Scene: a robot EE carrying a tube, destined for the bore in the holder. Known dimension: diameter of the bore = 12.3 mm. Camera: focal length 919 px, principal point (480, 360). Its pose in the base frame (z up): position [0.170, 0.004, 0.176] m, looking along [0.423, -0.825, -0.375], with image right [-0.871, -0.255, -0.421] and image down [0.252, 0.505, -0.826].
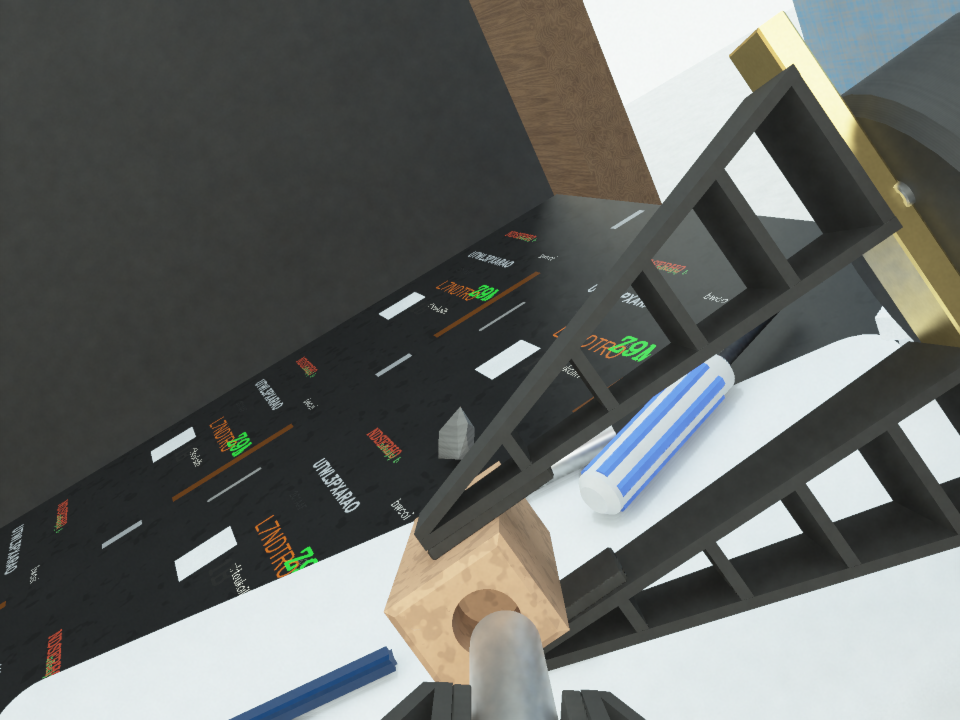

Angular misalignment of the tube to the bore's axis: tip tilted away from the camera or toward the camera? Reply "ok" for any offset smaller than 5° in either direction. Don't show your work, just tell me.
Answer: ok

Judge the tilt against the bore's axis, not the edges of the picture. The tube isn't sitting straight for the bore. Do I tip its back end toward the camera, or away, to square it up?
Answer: Away

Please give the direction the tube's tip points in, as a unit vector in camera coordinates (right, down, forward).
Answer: [-0.01, -0.03, 1.00]

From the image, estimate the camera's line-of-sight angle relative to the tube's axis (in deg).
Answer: 19.4°

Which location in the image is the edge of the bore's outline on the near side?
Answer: (487, 589)

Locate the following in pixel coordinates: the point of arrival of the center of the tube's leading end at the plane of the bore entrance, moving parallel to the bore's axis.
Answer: (505, 628)

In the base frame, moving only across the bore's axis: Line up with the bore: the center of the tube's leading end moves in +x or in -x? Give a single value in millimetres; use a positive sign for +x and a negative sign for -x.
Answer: 2.5

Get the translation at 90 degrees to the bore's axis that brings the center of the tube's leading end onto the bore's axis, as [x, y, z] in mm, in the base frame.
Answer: [2.5, 0.3, 2.1]

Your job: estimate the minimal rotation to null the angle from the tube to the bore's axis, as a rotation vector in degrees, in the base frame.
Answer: [-2, 0, -3]

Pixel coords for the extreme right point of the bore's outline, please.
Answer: (522, 623)

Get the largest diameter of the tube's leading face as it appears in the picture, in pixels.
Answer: 72 px

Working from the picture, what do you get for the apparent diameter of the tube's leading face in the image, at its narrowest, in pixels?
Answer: 70 px

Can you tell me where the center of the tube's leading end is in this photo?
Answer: (505, 645)

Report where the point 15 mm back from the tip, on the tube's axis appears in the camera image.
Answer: (509, 680)

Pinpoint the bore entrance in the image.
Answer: (487, 623)

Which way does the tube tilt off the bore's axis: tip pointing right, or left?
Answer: Left

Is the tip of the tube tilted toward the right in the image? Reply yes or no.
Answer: no

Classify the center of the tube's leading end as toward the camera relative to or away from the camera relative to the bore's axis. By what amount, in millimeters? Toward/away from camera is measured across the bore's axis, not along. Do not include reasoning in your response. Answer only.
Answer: Away, 0.9 mm

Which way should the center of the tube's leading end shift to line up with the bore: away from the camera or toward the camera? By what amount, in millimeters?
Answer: Toward, 0.9 mm
